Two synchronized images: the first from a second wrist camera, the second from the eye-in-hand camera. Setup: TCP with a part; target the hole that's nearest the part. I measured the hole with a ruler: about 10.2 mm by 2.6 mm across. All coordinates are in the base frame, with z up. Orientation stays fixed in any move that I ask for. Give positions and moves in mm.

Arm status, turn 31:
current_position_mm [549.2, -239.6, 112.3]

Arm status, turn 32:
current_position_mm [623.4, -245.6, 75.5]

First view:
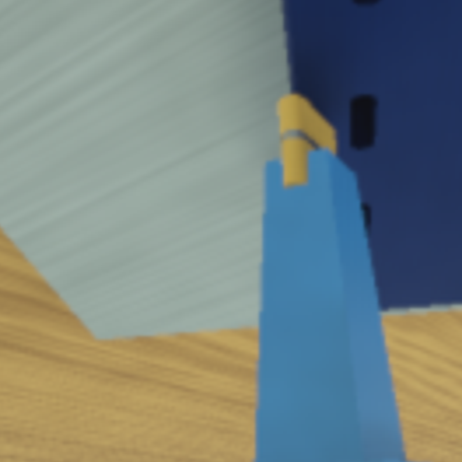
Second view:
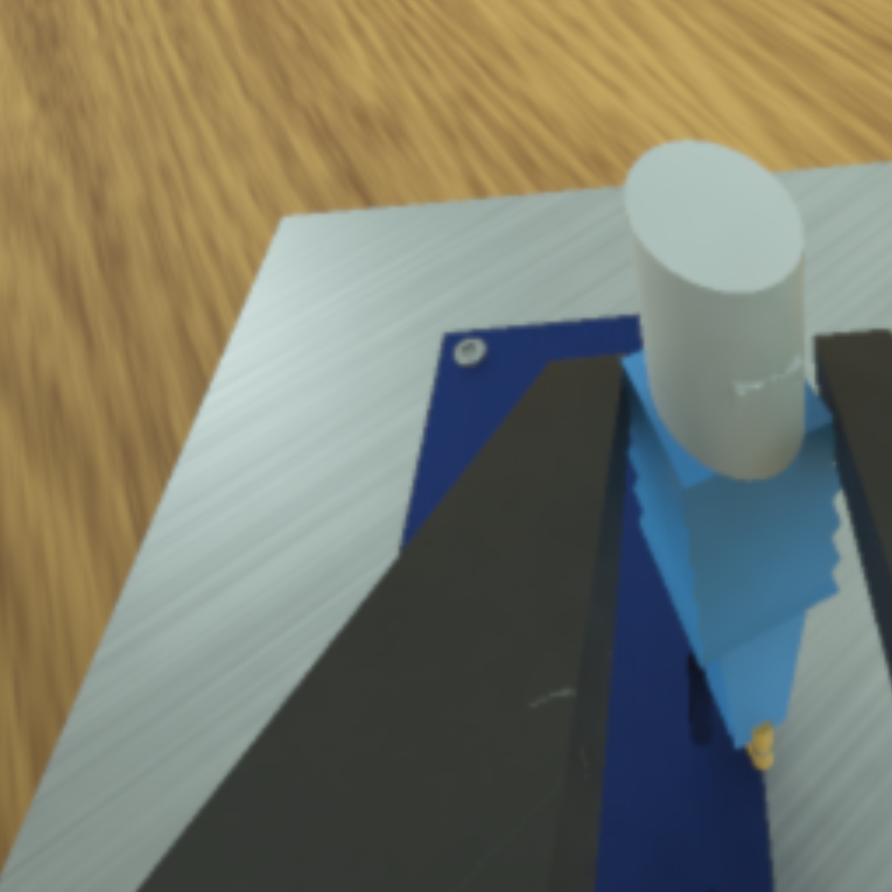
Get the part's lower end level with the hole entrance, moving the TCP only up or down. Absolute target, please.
[623.4, -245.6, 74.5]
